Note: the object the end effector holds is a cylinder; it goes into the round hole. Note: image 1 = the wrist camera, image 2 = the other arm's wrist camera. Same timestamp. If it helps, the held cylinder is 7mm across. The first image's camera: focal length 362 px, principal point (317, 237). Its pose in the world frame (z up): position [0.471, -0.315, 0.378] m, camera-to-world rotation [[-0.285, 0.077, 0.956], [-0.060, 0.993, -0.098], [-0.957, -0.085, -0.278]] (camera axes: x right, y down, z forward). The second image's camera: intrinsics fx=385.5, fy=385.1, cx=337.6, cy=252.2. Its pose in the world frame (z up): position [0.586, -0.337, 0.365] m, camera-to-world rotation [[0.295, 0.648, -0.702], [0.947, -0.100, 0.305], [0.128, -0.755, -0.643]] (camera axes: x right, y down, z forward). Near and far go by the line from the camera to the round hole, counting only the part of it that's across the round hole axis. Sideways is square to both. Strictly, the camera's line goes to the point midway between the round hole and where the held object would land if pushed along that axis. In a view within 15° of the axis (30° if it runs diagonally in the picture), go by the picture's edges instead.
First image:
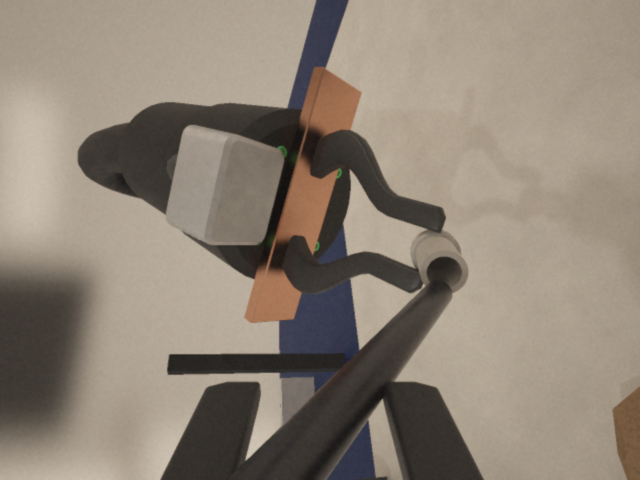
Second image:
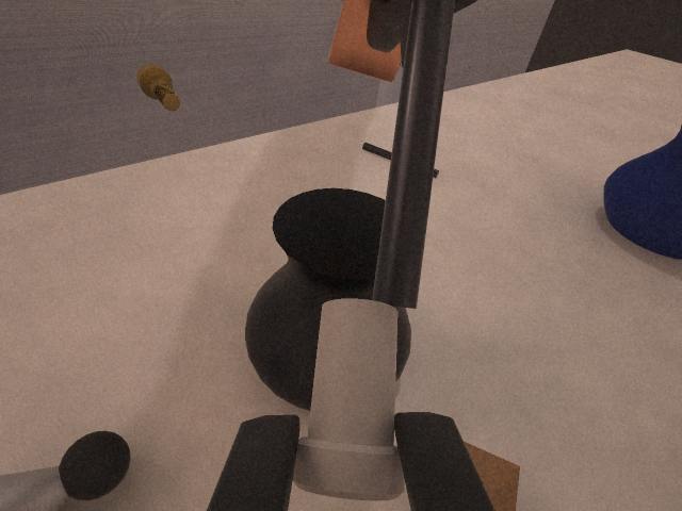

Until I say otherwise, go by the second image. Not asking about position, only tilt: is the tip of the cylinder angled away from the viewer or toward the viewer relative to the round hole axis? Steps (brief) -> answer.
Tip at (394, 305)
30 mm back along its center line: (417, 119)
If it were straight, that would be at (399, 149)
The difference has a component of 38.1 px toward the viewer
At about 3.94 px/mm, that's 38.1 / 3.94 = 9.7 mm
Its tail end leans asin(9.7 / 30) = 19° that way, so its tip points away from the viewer
=> Away
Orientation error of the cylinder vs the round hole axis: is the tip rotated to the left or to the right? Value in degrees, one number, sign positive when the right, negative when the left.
-5
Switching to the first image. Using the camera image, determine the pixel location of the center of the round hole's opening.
(444, 272)
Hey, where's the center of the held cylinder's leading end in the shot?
(438, 293)
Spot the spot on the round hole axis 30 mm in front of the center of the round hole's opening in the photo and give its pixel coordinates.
(467, 322)
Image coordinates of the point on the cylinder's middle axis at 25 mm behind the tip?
(408, 328)
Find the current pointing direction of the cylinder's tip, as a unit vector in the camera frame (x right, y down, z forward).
[0.51, -0.14, 0.85]
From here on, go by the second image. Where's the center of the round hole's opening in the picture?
(359, 310)
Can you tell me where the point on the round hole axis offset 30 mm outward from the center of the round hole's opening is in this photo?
(370, 153)
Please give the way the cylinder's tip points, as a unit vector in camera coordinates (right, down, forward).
[-0.14, 0.99, -0.07]
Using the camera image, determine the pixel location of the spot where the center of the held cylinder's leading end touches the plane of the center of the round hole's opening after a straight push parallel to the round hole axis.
(393, 313)
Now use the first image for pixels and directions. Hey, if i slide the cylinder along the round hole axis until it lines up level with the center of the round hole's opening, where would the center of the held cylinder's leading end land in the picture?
(437, 291)
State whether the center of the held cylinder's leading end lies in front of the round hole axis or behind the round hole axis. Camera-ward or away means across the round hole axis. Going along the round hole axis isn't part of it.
Behind
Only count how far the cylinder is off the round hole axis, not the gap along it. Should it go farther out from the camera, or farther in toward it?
Farther in toward the camera, 4.2 mm.
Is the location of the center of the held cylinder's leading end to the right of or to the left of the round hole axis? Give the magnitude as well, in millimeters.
Left, 3.2 mm
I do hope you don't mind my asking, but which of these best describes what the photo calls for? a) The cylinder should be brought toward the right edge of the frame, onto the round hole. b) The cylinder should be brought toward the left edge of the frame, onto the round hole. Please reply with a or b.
a
